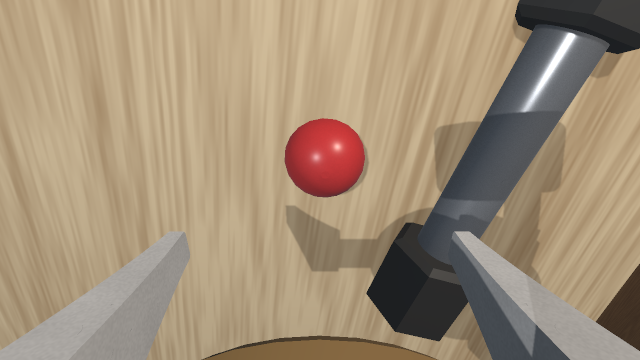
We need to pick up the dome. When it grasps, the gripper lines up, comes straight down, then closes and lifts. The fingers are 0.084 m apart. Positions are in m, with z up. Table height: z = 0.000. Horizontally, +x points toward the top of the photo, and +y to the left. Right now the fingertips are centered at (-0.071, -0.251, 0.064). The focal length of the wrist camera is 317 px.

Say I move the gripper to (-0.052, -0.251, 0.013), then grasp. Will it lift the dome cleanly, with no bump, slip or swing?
No.
